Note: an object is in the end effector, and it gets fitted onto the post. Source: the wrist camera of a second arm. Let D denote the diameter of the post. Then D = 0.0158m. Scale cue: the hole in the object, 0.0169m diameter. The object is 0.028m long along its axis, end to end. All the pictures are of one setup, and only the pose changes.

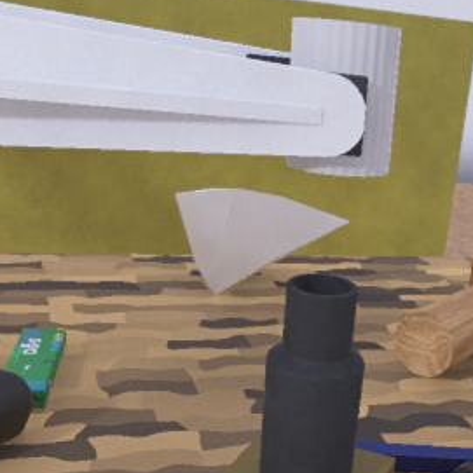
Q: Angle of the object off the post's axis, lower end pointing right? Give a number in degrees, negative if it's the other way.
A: 1.4

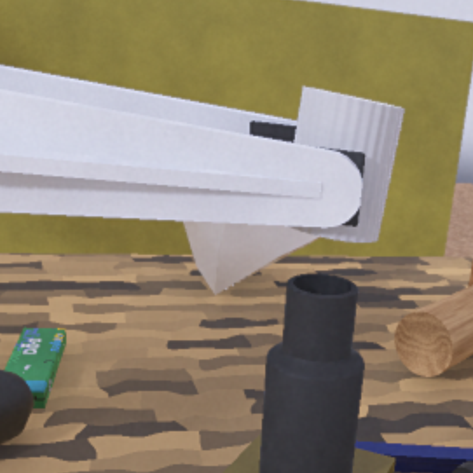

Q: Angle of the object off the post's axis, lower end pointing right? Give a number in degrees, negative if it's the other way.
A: -5.2

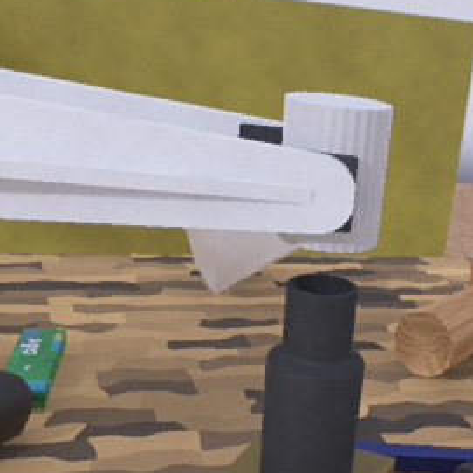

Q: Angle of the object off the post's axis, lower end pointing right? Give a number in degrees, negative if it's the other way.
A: 0.0

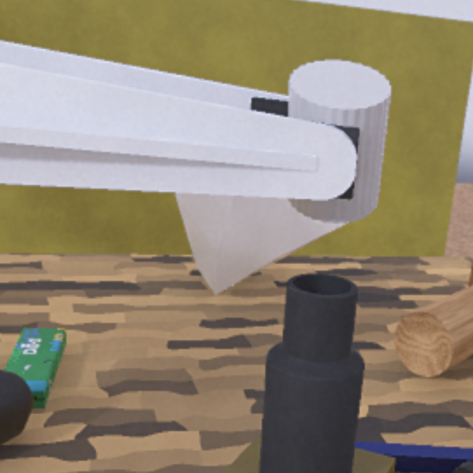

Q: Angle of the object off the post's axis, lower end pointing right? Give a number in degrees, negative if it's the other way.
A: 1.1

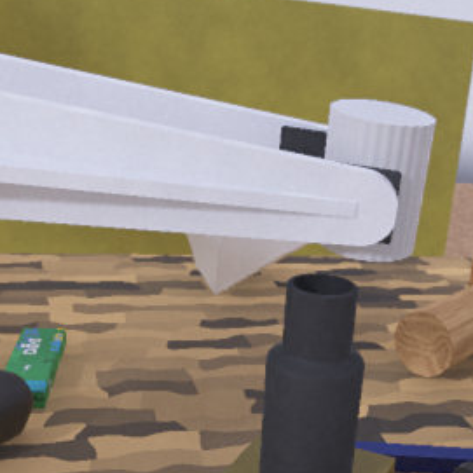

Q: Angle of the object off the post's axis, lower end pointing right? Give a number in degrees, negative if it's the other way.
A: -1.5
